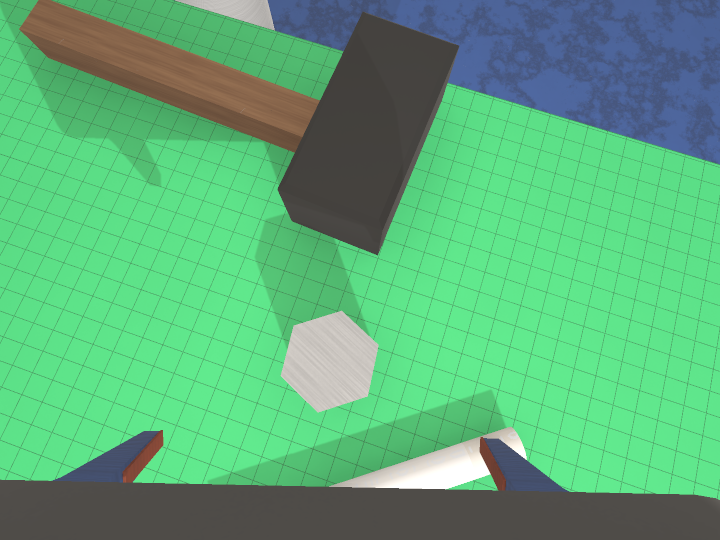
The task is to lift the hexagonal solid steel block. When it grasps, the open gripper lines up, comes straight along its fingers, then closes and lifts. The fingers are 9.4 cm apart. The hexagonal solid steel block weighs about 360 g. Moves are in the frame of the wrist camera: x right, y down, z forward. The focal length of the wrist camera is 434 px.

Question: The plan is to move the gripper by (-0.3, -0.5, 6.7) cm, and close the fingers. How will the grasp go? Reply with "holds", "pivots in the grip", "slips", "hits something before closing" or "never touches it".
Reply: holds

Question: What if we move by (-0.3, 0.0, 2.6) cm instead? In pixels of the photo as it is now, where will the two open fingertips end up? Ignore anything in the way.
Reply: (187, 409) and (450, 415)

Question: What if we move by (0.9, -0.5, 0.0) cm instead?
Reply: (194, 420) and (511, 427)

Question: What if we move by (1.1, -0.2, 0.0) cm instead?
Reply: (200, 429) and (516, 435)
